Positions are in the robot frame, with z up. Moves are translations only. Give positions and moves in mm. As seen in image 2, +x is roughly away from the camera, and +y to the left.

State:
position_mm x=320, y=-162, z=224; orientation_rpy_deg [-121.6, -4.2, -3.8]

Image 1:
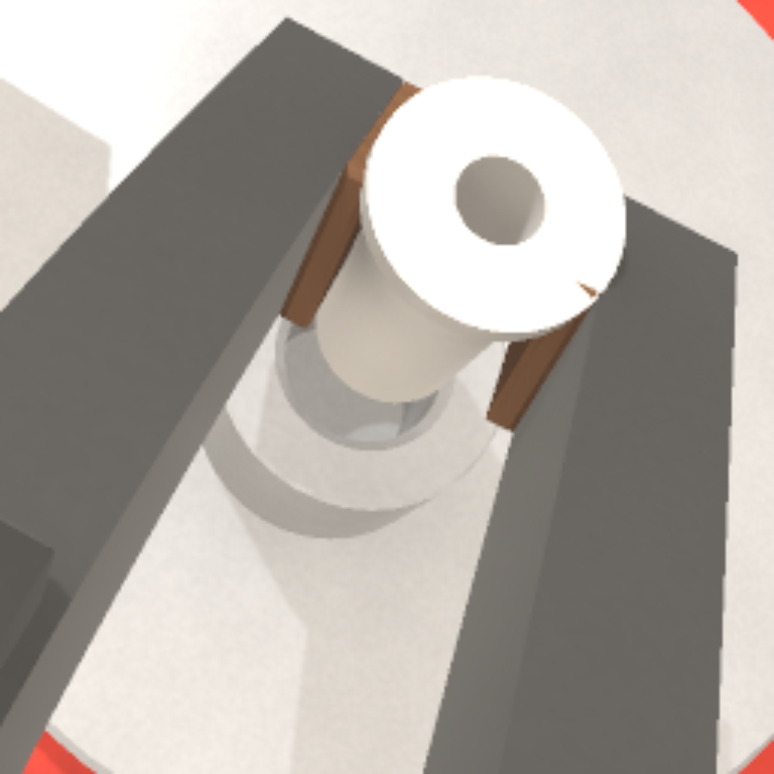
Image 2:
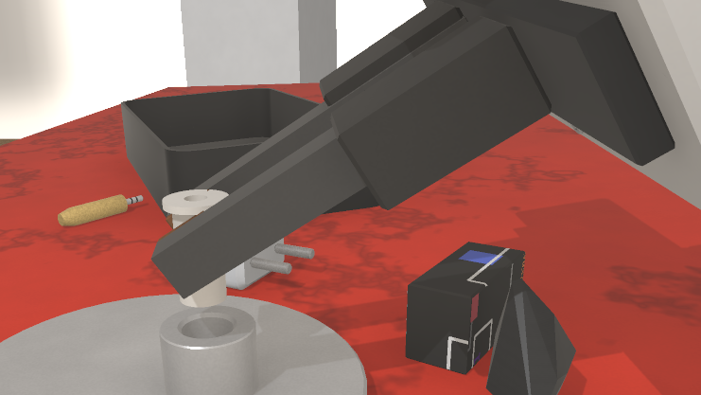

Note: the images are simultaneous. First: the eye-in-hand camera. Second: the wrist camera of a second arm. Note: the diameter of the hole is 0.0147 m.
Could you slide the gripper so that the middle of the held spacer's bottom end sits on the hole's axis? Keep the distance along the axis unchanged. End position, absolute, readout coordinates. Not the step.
x=320, y=-162, z=224
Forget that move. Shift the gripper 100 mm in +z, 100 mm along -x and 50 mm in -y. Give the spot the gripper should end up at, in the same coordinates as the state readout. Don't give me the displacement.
x=220, y=-212, z=324
